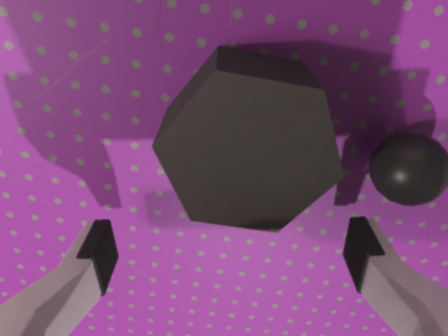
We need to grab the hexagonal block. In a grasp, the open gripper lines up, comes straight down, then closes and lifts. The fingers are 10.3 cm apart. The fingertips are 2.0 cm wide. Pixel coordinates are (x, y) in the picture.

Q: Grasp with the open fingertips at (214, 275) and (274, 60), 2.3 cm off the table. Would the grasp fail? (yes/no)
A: no
